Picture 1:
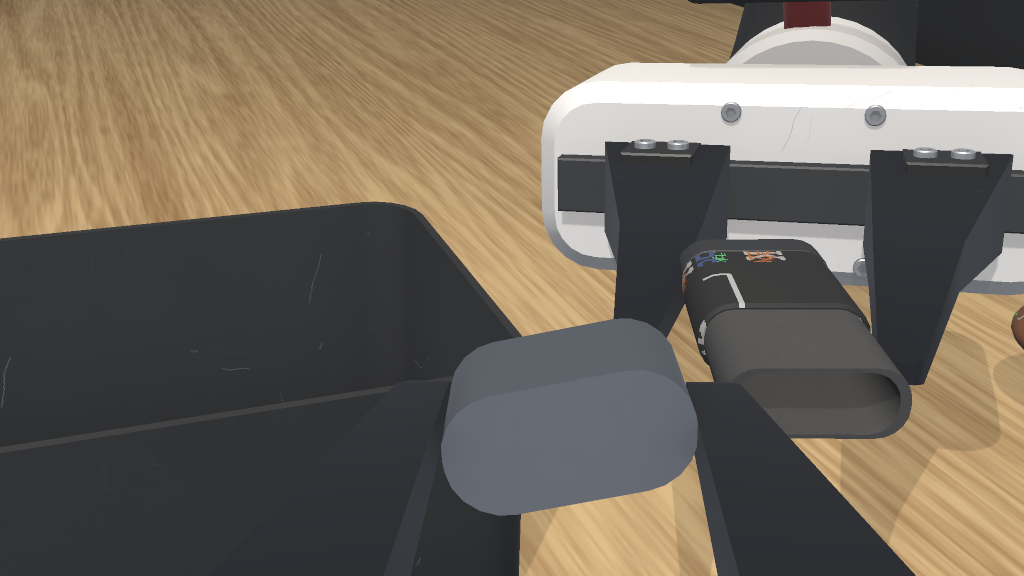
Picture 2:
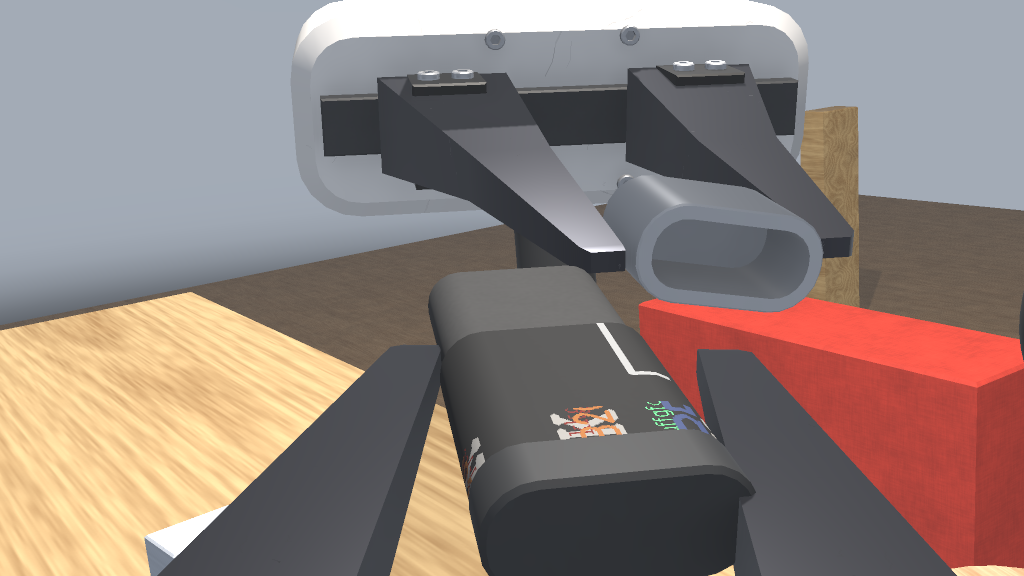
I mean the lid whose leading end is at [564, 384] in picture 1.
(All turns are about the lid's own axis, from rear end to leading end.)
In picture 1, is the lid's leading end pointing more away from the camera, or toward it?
Away
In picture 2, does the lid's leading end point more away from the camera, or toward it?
Toward
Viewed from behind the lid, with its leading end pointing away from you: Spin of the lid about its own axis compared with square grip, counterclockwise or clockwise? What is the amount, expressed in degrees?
Counterclockwise, 11 deg
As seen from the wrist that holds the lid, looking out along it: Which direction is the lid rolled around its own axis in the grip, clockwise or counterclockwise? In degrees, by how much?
Counterclockwise, 11 deg
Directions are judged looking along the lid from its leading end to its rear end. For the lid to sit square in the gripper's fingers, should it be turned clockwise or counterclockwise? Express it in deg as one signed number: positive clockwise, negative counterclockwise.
-11
